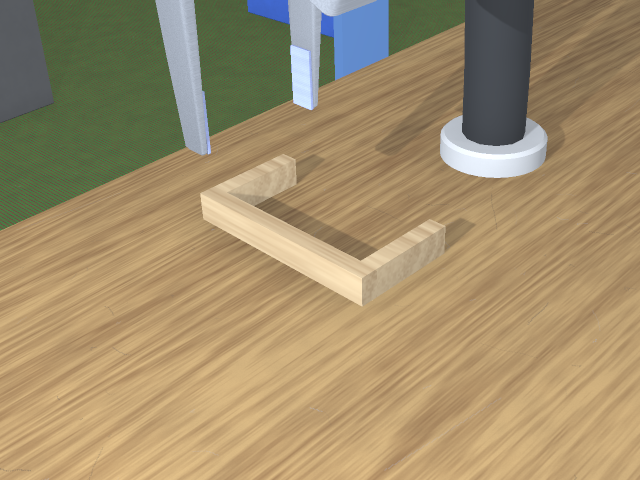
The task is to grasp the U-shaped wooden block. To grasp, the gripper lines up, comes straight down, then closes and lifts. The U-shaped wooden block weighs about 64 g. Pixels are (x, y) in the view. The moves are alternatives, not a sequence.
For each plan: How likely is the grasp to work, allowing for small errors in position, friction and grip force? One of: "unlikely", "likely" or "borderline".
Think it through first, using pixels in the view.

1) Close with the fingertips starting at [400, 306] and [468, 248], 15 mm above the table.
Way in: clear.
Between the pads: nothing. They close 13 mm to the side of it.
Answer: unlikely

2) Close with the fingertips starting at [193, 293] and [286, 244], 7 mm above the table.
Way in: a finger hits the U-shaped wooden block at [278, 222].
Answer: unlikely

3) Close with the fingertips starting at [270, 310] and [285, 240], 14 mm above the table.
Way in: a finger hits the U-shaped wooden block at [273, 229].
Answer: unlikely
